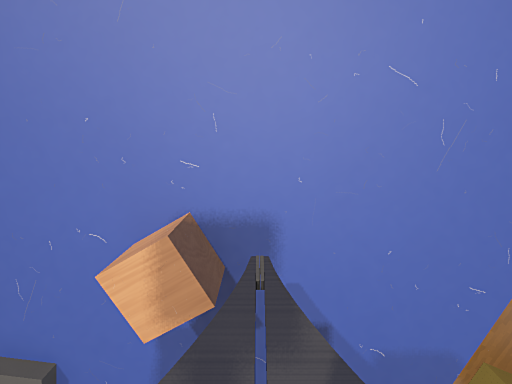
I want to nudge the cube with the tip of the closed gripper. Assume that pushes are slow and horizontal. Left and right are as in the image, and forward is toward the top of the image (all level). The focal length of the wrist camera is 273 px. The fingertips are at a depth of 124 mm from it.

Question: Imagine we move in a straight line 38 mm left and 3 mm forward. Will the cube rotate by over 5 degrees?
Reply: Yes.
